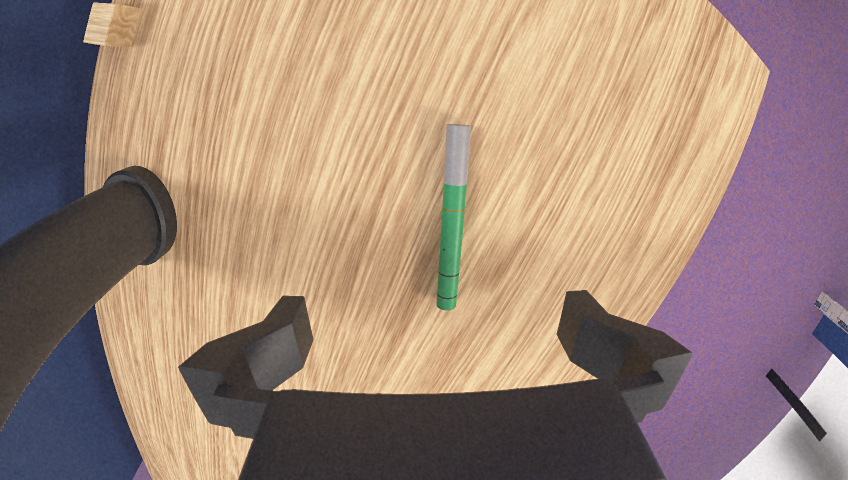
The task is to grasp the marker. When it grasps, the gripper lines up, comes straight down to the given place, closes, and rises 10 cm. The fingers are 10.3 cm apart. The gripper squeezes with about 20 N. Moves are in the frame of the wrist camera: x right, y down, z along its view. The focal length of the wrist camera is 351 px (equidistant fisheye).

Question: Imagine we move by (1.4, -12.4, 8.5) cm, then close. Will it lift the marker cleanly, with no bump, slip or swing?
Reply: No

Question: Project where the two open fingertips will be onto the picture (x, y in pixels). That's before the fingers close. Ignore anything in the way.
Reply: (375, 100) and (528, 102)

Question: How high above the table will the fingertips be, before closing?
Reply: 0.5 cm

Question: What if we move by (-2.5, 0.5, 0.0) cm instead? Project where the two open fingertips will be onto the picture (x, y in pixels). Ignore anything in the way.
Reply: (255, 326) and (502, 328)

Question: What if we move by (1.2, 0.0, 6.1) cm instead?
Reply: (363, 296) and (540, 292)

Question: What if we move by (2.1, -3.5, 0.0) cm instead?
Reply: (358, 231) and (606, 229)

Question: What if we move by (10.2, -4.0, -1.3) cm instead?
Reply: (575, 218) and (744, 220)

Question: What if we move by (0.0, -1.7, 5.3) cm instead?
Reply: (339, 267) and (526, 264)

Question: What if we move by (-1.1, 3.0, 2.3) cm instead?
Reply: (306, 367) and (517, 365)

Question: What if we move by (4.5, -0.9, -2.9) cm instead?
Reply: (419, 317) and (689, 297)

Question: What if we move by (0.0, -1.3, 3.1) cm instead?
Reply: (328, 278) and (538, 274)
